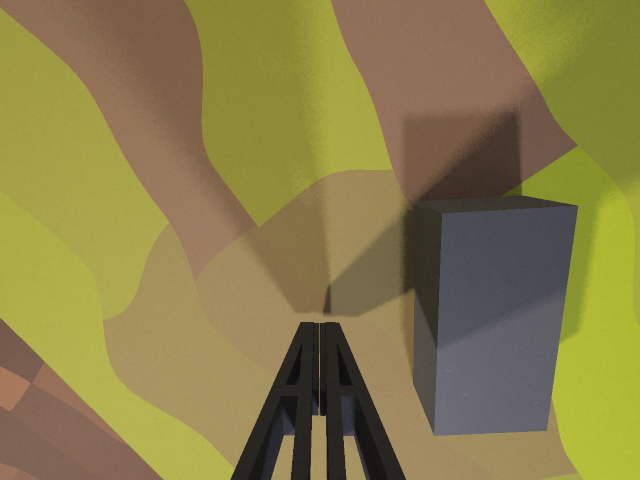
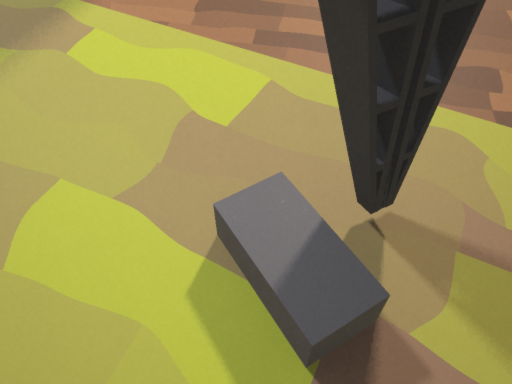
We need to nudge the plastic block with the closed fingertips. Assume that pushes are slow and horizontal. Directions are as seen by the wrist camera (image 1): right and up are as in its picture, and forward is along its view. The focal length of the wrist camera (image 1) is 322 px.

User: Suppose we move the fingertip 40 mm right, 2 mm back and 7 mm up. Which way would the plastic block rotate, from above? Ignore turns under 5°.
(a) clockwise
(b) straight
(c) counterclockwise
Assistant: b

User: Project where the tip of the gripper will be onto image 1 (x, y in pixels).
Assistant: (451, 312)
